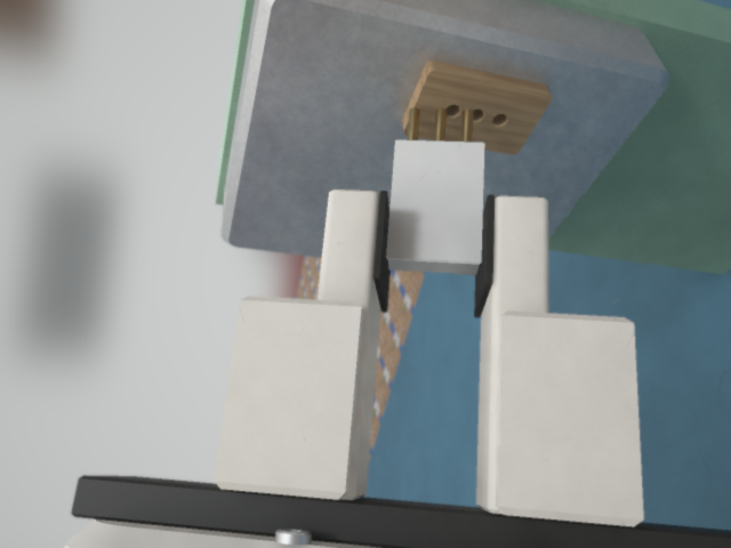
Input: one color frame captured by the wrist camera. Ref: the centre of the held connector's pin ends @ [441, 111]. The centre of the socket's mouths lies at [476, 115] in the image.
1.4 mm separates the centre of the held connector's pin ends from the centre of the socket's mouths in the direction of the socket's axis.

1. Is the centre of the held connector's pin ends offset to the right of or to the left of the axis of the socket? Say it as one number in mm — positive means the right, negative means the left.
-6.3

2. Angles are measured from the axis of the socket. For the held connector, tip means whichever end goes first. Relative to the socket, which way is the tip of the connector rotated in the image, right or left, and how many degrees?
Right, 15 degrees

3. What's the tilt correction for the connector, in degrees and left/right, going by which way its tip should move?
15° left

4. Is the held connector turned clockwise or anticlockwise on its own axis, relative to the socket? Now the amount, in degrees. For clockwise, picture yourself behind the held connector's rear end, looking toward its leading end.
21° anticlockwise

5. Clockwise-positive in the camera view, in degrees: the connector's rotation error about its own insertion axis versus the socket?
-21°

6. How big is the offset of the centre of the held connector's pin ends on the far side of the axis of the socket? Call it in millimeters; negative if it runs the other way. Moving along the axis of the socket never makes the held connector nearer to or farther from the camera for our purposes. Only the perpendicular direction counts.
-5.0

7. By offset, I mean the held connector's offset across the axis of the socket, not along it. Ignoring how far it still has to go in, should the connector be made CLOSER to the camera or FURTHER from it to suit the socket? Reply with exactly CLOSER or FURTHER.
FURTHER

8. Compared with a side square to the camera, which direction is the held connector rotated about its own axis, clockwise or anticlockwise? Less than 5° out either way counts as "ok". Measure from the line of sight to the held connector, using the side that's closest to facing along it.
ok

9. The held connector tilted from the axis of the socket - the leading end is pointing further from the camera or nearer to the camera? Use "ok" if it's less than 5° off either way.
nearer

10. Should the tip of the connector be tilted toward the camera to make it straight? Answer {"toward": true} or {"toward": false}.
{"toward": false}

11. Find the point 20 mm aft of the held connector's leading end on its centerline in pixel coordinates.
[436, 206]

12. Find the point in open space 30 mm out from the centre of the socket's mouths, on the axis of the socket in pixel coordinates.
[509, 230]

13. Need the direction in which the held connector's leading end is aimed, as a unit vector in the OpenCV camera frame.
[0.08, -0.95, 0.31]

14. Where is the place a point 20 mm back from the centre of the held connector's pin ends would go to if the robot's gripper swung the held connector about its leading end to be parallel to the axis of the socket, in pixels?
[458, 185]

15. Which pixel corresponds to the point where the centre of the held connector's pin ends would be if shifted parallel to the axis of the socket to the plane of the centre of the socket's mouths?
[440, 106]

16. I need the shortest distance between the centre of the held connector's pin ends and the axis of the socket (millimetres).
8.1
